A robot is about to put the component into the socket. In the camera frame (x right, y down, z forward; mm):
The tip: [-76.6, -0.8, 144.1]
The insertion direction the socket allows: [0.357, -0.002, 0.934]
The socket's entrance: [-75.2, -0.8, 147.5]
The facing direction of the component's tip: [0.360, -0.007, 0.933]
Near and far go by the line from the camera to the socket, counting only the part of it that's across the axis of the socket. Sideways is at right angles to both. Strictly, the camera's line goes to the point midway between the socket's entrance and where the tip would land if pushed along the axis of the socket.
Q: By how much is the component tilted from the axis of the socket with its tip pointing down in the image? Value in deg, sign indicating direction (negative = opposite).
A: 0

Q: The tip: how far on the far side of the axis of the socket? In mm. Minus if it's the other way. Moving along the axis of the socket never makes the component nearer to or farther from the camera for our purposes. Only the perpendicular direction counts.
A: 0.1

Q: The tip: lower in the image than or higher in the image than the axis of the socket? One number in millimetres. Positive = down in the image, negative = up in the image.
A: 0.0
